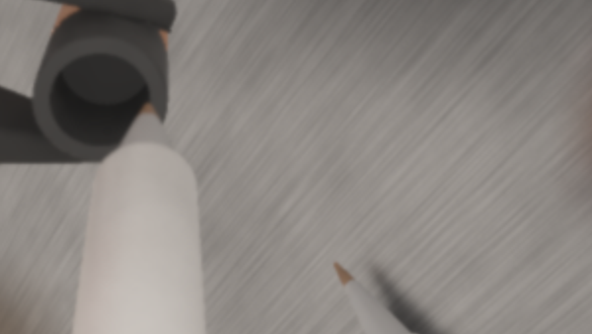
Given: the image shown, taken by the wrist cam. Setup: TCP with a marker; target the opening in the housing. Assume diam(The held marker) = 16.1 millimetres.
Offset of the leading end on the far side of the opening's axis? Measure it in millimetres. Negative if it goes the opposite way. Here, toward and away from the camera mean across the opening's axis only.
-2.0
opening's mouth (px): [99, 100]
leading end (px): [148, 107]
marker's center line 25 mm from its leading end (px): [146, 159]
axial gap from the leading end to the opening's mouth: 7.0 mm
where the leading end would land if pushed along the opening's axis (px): [148, 95]
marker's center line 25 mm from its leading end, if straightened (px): [146, 159]
